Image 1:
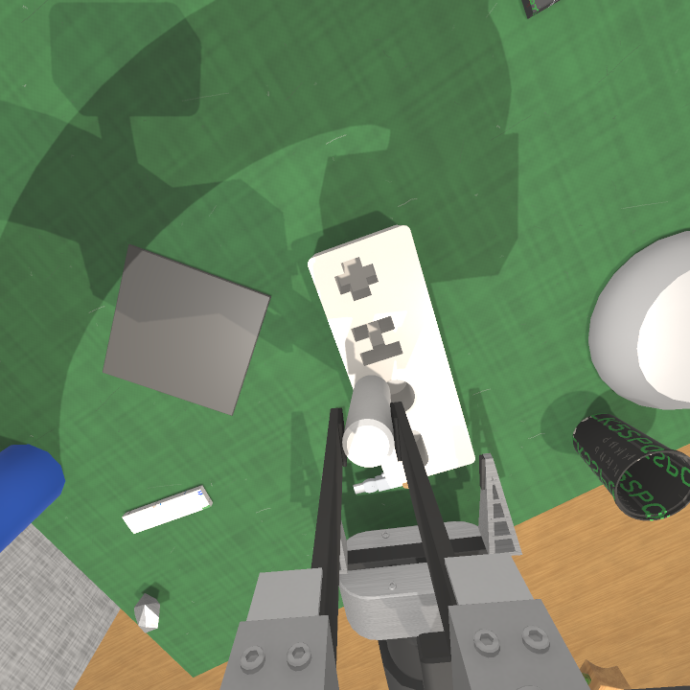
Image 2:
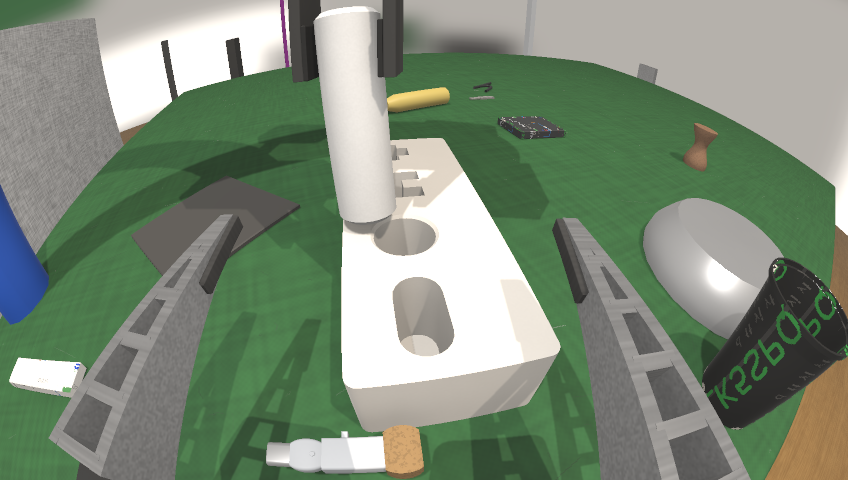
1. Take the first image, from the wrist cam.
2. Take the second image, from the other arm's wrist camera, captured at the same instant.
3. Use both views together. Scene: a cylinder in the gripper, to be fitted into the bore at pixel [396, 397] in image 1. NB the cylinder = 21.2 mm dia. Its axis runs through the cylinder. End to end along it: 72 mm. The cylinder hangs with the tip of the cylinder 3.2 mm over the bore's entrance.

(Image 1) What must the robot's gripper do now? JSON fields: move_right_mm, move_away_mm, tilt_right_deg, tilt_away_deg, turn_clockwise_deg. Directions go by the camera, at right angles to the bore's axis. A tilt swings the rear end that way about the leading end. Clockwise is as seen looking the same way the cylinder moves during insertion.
{"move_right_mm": 13.2, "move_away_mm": 8.5, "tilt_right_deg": 3, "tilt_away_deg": 7, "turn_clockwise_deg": 0}
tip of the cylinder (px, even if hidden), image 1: (371, 391)
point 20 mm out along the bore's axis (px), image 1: (400, 413)
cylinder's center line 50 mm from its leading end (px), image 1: (369, 424)
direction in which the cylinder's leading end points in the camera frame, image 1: [0.09, -0.19, 0.98]
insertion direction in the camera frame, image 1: [0.01, -0.30, 0.95]
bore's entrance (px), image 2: (404, 233)
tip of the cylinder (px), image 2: (368, 213)
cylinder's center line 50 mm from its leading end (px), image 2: (352, 76)
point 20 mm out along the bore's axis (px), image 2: (403, 183)
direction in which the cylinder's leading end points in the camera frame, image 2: [0.05, 0.86, 0.51]
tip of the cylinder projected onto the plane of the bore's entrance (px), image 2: (369, 220)
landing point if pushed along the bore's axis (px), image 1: (371, 389)
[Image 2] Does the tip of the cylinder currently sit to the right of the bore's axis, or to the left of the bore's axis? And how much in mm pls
left, 12.7 mm
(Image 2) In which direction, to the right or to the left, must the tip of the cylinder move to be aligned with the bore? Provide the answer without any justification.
right
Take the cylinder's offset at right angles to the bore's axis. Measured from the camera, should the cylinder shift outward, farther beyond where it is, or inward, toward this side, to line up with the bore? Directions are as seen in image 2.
Inward
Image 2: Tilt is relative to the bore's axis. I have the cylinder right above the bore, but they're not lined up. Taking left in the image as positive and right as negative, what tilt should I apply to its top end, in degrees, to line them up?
-3°
